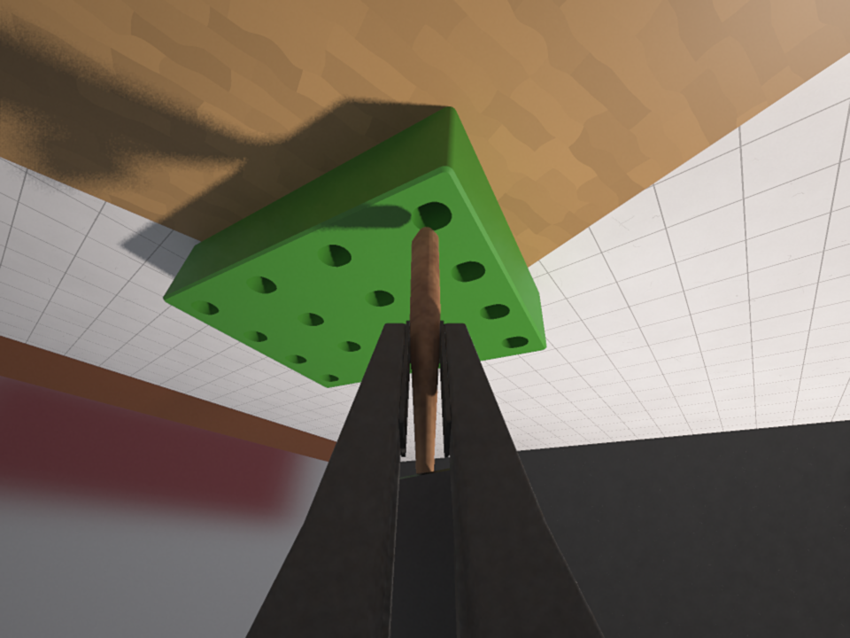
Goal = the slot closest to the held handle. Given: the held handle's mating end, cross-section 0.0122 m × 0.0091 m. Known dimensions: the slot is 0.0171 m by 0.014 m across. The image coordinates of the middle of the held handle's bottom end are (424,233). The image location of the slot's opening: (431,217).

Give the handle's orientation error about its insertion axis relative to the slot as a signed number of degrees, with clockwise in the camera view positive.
-31°
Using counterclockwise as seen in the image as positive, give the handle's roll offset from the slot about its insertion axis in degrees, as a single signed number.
31
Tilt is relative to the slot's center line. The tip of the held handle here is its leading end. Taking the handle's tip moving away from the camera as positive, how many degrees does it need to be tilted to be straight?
4°
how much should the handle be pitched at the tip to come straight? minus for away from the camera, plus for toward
-4°
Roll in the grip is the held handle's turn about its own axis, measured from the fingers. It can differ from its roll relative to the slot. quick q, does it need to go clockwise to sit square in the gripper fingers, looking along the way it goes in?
no
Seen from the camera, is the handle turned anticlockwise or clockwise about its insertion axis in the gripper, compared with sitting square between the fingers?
Clockwise
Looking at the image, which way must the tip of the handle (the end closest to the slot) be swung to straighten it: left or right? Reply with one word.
right
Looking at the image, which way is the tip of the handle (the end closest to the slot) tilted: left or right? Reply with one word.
left
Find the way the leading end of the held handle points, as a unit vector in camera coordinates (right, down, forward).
[0.00, -0.87, 0.49]
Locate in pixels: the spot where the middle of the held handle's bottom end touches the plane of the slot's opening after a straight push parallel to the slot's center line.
(426,218)
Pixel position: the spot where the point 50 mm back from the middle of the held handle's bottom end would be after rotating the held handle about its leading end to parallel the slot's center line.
(413,342)
